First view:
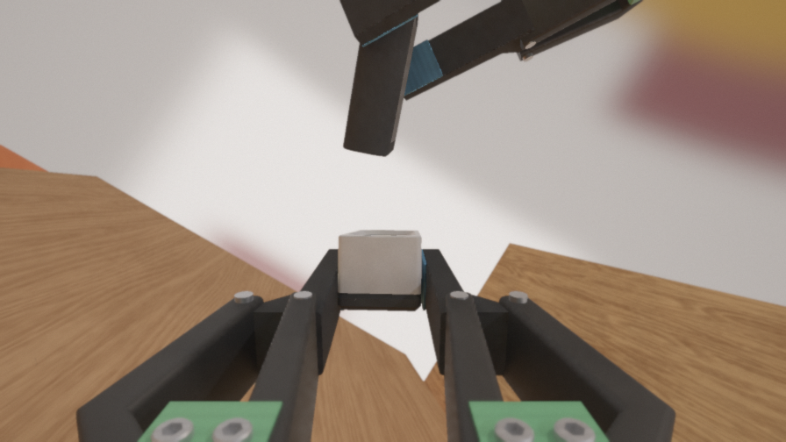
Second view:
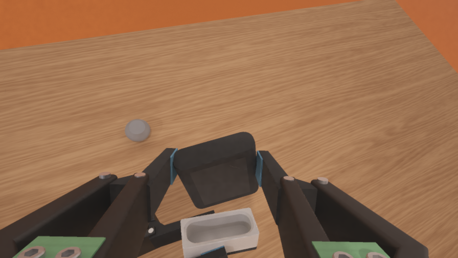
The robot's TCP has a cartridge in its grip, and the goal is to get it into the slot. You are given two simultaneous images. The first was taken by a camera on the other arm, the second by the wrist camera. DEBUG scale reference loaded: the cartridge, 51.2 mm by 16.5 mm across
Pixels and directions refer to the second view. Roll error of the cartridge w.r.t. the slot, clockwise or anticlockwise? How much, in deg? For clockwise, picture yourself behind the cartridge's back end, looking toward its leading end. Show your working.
Across its leading end, its midline runs from (194, 201) to (256, 182)
Matched to the slot, that would run from (194, 201) to (257, 183)
So it's rolled about 1° anticlockwise
Answer: 1 degree anticlockwise
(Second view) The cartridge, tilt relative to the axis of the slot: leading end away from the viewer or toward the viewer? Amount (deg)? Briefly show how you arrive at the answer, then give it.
Leading end at (225, 191)
50 mm back along its center line: (214, 153)
If it were straight, that would be at (227, 139)
The difference has a component of 11.3 px toward the viewer
At about 0.98 px/mm, that's 11.3 / 0.98 = 11.5 mm
Its back end leans asin(11.5 / 50) = 13° that way, so its leading end points away from the viewer
Answer: 13 degrees away
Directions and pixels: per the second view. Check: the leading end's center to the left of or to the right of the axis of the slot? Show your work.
Leading end at (225, 191), slot at (219, 226)
Gap along the axis ≈ 32.7 mm
Pushed straight in, it lands at (225, 218)
Its miss has a component of 5.6 px to the right
Scale that way ≈ 1.2 px/mm
Offset = 5.6 / 1.2 = 4.7 mm
Answer: right
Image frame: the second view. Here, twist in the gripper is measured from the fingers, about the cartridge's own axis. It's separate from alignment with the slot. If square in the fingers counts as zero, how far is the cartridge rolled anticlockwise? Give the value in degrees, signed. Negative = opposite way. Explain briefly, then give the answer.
Across its leading end, its midline runs from (194, 201) to (256, 182)
Square in the fingers, that would run from (194, 193) to (258, 189)
So it's rolled about 14° anticlockwise
Answer: 14
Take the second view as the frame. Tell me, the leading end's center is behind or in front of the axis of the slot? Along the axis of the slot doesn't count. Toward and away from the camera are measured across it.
behind
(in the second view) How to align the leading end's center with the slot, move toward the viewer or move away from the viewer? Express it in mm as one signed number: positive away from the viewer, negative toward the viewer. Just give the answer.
-7.8
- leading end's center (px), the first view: (370, 149)
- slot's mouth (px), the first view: (385, 232)
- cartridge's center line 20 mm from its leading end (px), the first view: (379, 98)
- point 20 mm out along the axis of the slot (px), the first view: (385, 180)
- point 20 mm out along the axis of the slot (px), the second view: (219, 210)
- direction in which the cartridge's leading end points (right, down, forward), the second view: [0.14, 0.65, 0.74]
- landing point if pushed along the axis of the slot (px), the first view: (370, 231)
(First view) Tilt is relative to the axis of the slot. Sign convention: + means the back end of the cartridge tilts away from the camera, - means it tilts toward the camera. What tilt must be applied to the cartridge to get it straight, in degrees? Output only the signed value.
+13
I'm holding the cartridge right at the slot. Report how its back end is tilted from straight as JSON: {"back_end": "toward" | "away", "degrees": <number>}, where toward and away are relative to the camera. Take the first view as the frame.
{"back_end": "toward", "degrees": 13}
